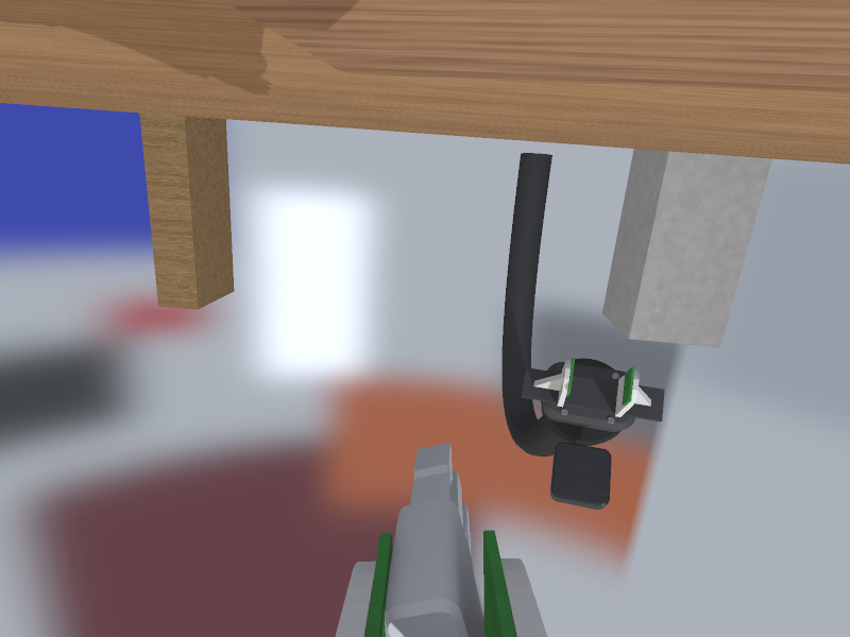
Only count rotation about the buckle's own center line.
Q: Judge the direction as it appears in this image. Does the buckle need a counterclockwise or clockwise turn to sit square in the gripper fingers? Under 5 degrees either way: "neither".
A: Clockwise
